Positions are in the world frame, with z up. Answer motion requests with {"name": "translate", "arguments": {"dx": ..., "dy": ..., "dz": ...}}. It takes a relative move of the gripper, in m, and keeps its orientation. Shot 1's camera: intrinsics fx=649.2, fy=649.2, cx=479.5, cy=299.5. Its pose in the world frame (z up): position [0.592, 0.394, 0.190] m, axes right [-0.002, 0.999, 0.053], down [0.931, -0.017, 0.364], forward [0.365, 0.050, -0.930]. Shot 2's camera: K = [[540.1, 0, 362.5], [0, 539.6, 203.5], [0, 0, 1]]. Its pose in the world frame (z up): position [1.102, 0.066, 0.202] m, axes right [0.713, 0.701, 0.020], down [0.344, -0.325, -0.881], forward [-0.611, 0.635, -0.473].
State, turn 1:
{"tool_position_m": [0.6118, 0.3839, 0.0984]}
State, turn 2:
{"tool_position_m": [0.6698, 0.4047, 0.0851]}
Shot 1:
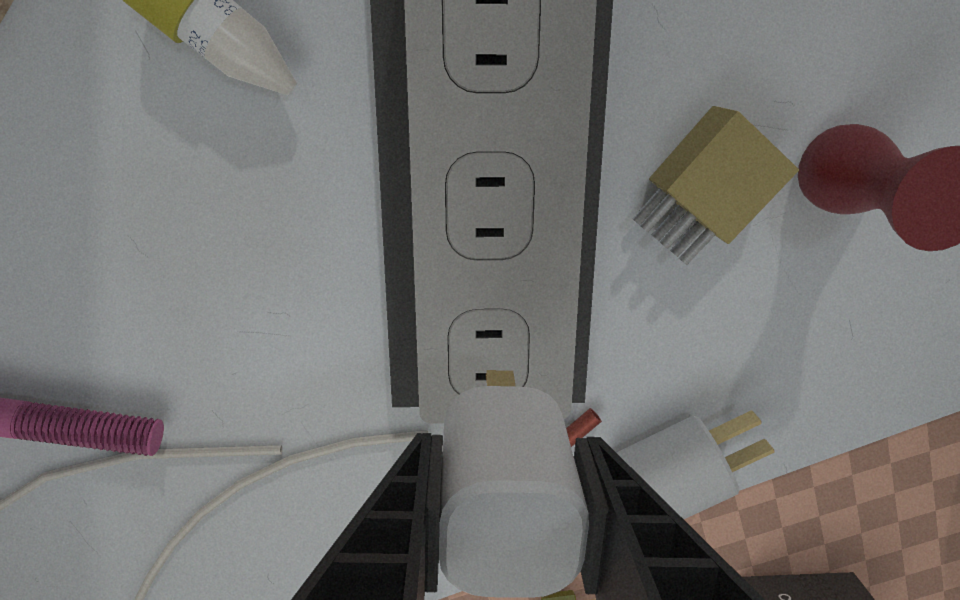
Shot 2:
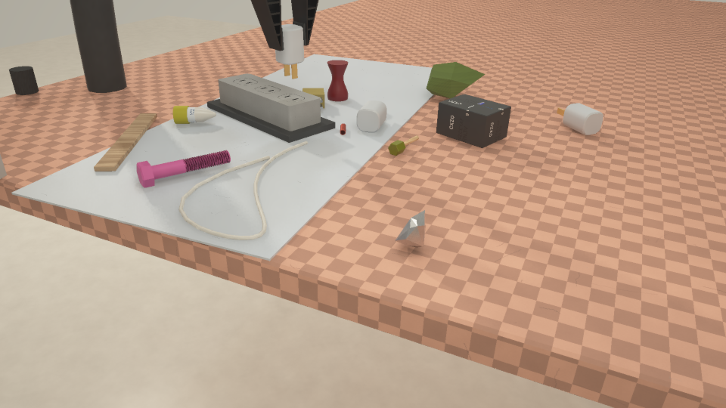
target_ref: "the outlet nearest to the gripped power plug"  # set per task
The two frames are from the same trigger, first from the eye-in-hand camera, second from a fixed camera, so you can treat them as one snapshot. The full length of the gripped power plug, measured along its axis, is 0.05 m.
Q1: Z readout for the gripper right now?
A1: 0.0851 m
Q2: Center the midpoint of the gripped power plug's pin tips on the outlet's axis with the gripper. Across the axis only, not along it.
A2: {"name": "translate", "arguments": {"dx": -0.0001, "dy": -0.0009, "dz": 0.0000}}
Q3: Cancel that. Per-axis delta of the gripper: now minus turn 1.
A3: [0.0580, 0.0208, -0.0133]
